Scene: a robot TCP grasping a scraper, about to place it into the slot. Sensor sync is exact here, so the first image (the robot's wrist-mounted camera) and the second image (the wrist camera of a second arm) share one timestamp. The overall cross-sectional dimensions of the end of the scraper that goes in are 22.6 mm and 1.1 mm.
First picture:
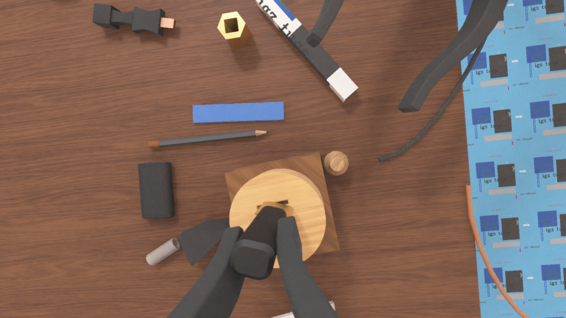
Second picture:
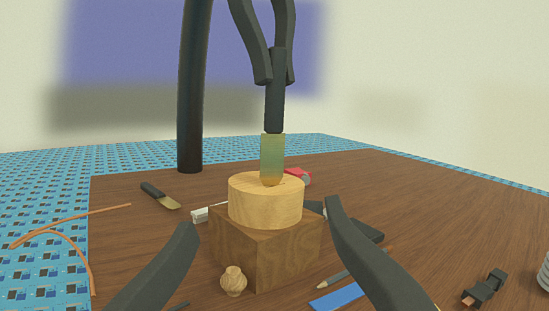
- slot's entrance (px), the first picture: (272, 205)
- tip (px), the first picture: (279, 203)
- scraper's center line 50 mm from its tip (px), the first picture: (272, 217)
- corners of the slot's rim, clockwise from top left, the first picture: (256, 206), (287, 200), (288, 204), (257, 210)
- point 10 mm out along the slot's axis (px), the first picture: (270, 207)
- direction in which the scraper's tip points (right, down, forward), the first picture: [0.07, -0.03, 1.00]
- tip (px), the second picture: (270, 185)
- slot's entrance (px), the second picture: (275, 184)
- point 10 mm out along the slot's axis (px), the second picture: (276, 174)
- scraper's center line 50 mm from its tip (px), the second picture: (273, 132)
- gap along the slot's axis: 0.3 mm
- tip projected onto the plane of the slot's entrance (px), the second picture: (270, 186)
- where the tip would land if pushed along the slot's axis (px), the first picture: (279, 203)
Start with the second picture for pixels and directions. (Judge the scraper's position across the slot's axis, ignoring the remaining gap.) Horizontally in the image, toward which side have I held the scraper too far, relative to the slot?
The left.
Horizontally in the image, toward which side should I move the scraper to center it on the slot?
The right.
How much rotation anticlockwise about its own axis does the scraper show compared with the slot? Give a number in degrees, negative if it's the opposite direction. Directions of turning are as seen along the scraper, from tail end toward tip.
-24
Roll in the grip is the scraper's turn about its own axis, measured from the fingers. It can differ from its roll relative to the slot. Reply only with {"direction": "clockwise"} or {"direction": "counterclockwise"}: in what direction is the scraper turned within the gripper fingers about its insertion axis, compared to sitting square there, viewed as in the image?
{"direction": "clockwise"}
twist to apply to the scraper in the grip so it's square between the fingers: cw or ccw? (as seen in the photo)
ccw
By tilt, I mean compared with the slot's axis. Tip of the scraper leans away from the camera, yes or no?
Yes
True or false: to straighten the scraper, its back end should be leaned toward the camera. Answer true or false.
false
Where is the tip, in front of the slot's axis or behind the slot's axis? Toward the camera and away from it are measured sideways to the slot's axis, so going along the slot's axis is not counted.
in front
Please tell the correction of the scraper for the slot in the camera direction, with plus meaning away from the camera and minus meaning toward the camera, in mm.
+4.0 mm
